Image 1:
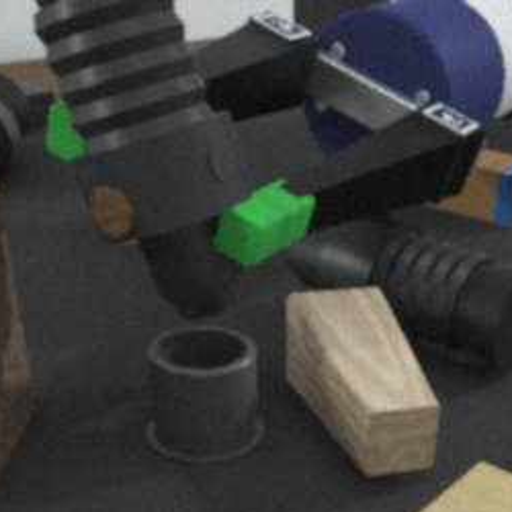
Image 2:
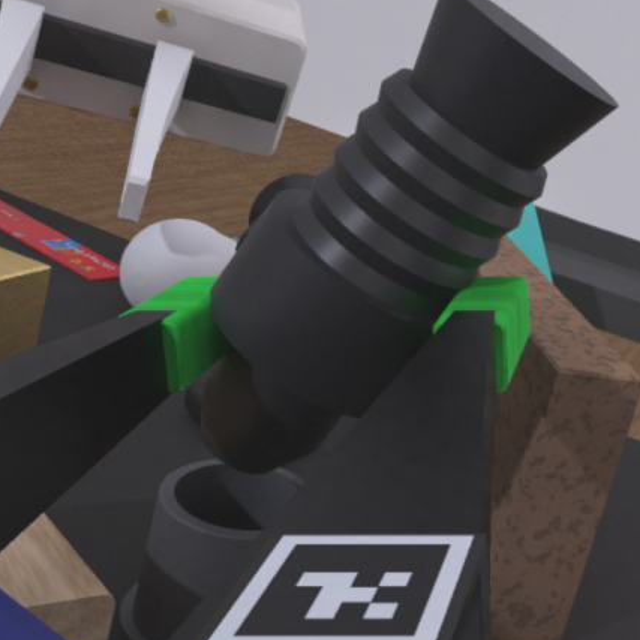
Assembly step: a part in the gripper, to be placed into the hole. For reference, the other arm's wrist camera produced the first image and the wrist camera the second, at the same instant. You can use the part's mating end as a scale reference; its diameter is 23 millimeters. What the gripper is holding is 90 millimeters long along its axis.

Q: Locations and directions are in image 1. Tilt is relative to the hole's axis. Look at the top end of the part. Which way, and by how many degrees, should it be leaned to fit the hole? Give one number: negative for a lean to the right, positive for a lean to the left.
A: -17°

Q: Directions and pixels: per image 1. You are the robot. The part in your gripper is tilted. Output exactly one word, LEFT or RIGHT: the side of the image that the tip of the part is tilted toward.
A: RIGHT

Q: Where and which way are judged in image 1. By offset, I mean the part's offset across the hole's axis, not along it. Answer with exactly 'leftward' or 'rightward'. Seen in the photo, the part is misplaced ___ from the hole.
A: rightward

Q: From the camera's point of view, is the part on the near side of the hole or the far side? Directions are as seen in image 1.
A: The far side.

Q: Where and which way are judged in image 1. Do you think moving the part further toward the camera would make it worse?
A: No

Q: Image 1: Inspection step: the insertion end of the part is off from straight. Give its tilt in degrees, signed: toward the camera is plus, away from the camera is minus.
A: 11°
